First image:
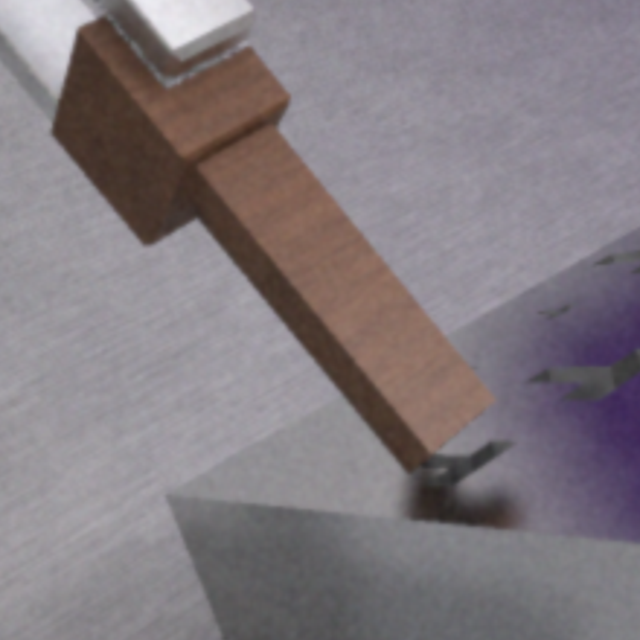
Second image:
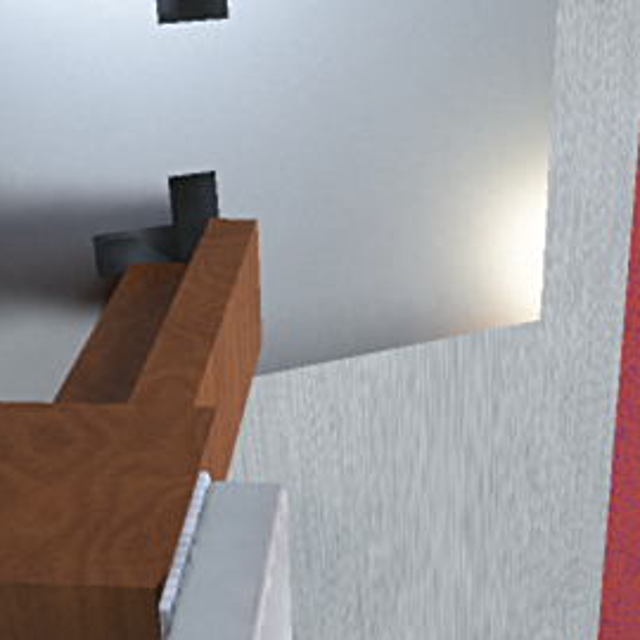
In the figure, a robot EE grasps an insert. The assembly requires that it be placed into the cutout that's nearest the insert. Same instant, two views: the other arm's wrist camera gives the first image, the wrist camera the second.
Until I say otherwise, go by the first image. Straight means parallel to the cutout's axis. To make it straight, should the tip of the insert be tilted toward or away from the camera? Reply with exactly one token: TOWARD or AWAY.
AWAY
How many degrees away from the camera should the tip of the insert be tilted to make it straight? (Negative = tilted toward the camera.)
19°
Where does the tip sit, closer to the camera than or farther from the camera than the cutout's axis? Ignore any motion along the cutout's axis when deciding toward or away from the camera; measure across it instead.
Closer
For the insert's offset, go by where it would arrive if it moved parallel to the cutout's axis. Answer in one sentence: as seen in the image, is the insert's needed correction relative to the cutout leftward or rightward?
Its needed correction is rightward.
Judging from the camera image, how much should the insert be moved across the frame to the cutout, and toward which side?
1.1 mm toward the right
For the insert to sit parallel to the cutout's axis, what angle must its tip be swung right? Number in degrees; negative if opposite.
-23
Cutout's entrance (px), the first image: [449, 461]
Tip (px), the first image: [440, 448]
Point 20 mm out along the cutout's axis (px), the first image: [425, 374]
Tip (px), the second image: [196, 281]
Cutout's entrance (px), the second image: [159, 247]
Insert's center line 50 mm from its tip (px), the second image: [136, 423]
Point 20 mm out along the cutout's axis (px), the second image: [198, 274]
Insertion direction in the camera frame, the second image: [-0.42, -0.44, 0.79]
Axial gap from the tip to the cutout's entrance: 5.7 mm
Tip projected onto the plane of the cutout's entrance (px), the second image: [185, 273]
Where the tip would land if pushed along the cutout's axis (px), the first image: [447, 472]
